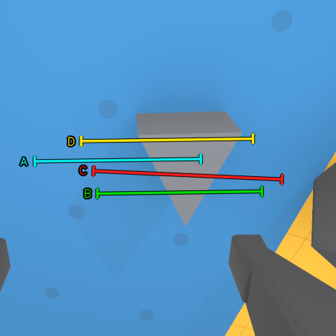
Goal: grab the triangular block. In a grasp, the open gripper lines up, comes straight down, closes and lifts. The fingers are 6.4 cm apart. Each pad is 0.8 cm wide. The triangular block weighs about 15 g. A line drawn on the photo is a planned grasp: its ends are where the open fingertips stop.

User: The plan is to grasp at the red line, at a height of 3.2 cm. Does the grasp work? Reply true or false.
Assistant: false
